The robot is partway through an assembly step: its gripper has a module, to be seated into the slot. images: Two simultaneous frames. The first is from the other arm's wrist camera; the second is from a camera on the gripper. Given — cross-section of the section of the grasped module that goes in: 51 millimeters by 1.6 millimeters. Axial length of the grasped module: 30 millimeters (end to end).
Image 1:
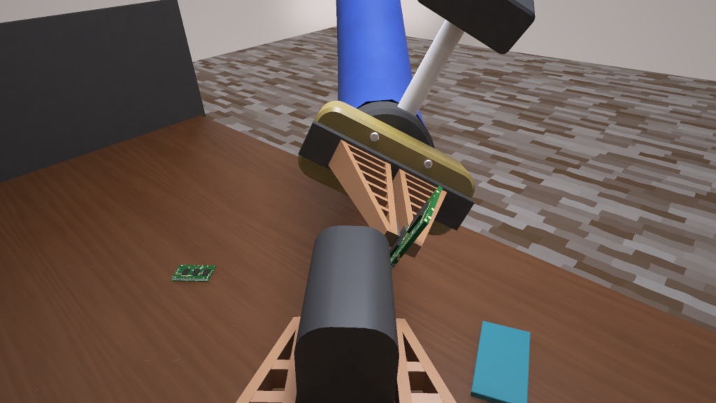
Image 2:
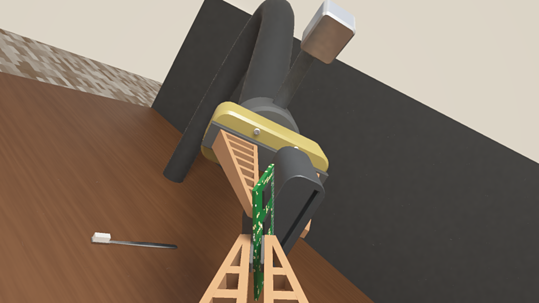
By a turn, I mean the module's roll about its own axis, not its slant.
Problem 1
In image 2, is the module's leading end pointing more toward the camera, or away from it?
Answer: away
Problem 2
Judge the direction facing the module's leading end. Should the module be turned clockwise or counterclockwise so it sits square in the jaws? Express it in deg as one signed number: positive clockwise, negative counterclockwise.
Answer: -3
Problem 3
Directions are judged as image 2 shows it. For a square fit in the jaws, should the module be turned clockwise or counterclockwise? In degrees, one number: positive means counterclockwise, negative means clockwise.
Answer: -3
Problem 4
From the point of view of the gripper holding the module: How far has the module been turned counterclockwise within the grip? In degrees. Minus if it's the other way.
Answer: +3
